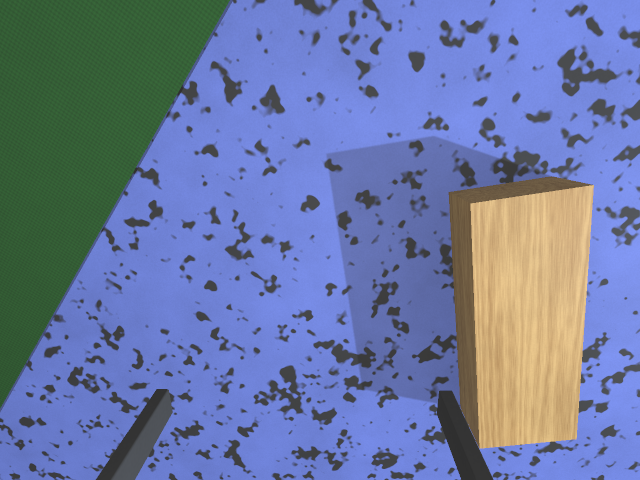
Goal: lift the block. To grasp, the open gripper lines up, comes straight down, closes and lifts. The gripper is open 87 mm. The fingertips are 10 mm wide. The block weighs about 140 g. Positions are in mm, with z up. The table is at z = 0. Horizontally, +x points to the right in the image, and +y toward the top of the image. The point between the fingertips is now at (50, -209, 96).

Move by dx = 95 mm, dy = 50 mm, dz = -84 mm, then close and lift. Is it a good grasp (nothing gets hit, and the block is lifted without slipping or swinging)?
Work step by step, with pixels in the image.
Open fingertips: (414, 203) and (589, 201)
Their height above the table: 12 mm
Way in: clear.
The fingers overlap it by 18 mm from their tips.
Width at the pads: 55 mm
Once gripped, the pads press on it about 5° from head-on.
Weight: about 140 g
Center of mass: (514, 318), 66 mm horizontally from the middle of where it's gripped
The pads can hold that.
Answer: Yes

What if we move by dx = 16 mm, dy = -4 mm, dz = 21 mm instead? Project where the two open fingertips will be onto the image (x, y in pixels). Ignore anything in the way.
(195, 469) and (518, 473)

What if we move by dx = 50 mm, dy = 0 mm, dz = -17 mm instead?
(324, 369) and (563, 370)
